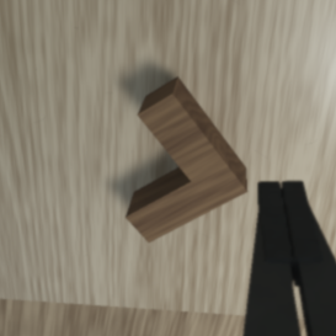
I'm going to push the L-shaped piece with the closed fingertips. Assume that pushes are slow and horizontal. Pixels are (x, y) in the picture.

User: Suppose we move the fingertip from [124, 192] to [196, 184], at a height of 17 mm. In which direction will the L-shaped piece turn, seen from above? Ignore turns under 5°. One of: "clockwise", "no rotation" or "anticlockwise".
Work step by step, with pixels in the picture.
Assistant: In the picture, it goes mostly right.
The center of mass is at [186, 166].
The push's line passes below the center of mass.
Pushing right, below the center of mass, turns it counterclockwise.
Answer: anticlockwise
